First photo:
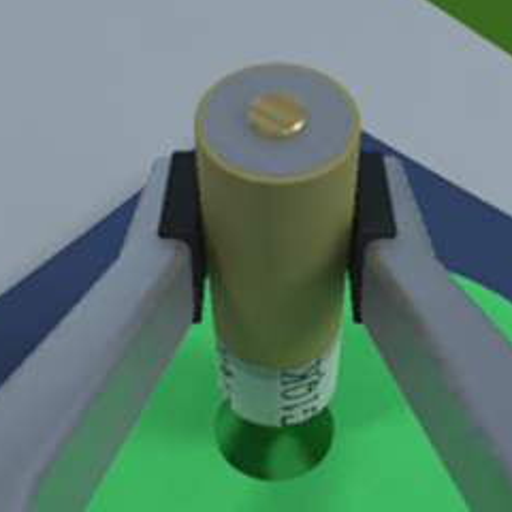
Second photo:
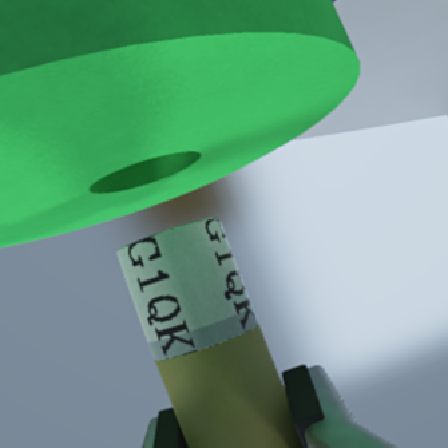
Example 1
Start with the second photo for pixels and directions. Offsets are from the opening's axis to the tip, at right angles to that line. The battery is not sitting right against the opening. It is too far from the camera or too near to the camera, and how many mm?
Too far from the camera, by 5.5 mm.
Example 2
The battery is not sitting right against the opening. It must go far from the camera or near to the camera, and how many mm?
Near to the camera, by 5.5 mm.
